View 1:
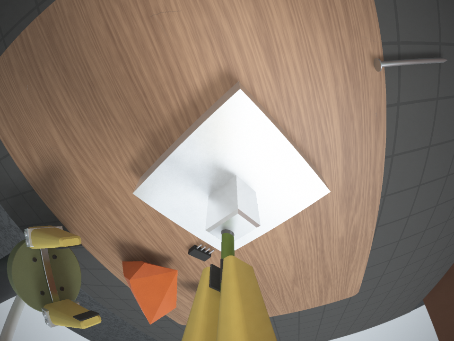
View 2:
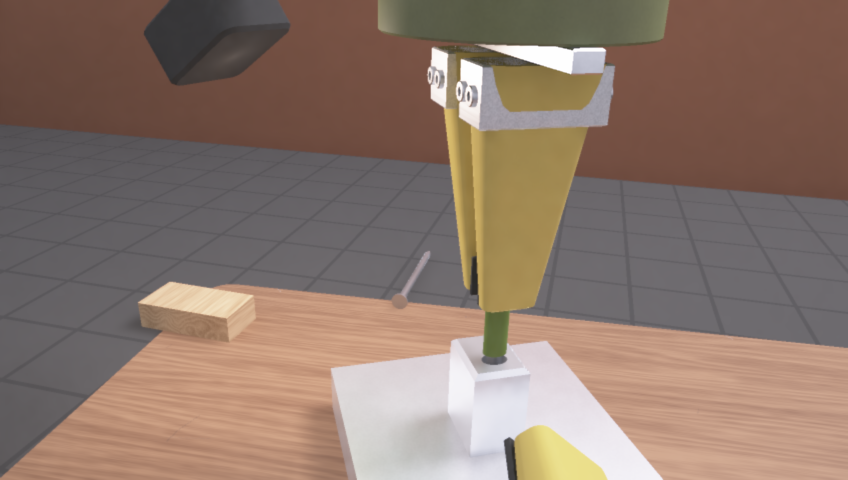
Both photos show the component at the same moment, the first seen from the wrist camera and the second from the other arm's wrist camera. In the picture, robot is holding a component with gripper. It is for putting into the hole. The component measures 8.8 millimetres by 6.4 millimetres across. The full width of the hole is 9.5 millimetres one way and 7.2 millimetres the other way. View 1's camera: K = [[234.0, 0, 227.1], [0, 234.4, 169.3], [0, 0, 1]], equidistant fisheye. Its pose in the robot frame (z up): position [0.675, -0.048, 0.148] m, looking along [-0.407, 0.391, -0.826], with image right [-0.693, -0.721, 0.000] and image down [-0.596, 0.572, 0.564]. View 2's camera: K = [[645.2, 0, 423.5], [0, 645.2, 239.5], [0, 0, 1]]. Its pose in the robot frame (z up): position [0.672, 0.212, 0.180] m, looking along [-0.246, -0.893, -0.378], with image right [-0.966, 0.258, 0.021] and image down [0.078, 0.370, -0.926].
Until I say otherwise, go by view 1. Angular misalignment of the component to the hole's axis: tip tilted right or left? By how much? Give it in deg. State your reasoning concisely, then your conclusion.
Tip at (227, 237)
10 mm back along its center line: (227, 250)
If it were straight, that would be at (227, 250)
The difference has a component of 0.0 px left
At about 1.73 px/mm, that's 0.0 / 1.73 = 0.0 mm
Its tail end leans asin(0.0 / 10) = 0° that way
Answer: 0 deg
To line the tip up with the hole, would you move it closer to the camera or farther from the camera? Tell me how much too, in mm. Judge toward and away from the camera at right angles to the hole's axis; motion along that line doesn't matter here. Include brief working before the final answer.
View 1: tip at (227, 237), hole at (227, 233)
View 2: tip at (494, 352), hole at (494, 359)
Let g be the gap along the axis, d the offset away from view 1's camera, and s the offset to the right in view 1
s ≈ 0.2 mm
In view 1 it looks 2.0 mm out along the axis: 0.77 g + 0.64 d = 2.0
In view 2 it looks -0.1 mm across the axis (right is positive): 0.93 d + 0.36 s = -0.1
Solving: g = 2.8 mm, d = -0.2 mm
Answer: farther, 0.2 mm
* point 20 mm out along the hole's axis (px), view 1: (227, 260)
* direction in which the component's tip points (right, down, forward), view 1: [0.00, -0.56, 0.83]
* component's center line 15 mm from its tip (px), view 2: (497, 315)
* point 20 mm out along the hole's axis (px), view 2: (497, 309)
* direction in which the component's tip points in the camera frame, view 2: [-0.02, 0.92, 0.38]
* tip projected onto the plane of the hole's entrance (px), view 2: (494, 358)
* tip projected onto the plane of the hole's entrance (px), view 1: (227, 233)
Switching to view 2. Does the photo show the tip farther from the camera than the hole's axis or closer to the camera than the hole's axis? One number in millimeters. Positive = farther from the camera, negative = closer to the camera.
0.2
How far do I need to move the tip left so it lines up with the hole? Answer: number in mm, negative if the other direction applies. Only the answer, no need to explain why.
-0.1
